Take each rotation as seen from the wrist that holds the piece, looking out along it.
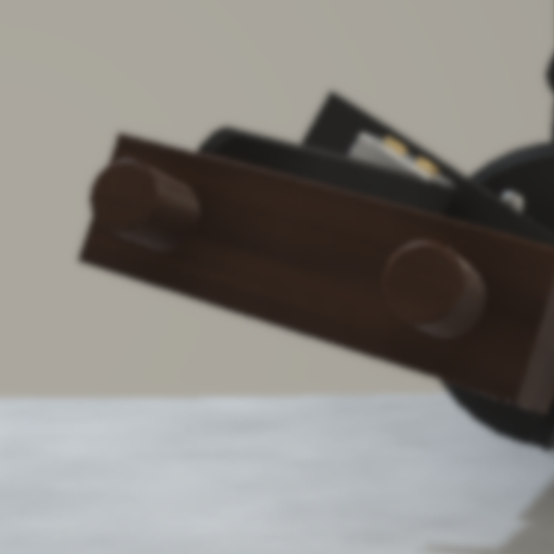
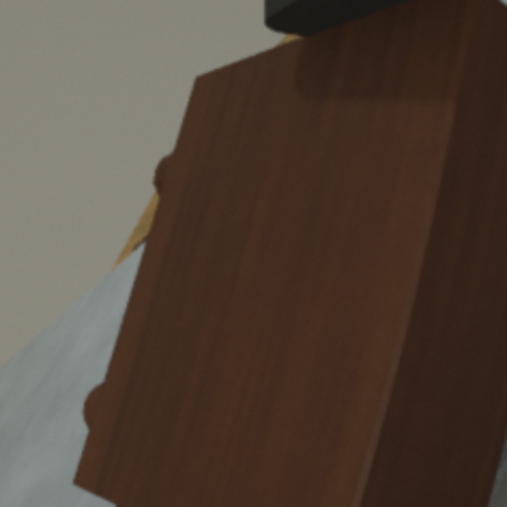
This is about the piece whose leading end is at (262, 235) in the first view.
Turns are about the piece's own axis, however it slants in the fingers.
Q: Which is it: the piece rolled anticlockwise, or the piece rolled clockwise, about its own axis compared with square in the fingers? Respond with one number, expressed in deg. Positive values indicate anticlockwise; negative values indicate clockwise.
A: -17.8
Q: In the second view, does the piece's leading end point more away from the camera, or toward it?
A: Away
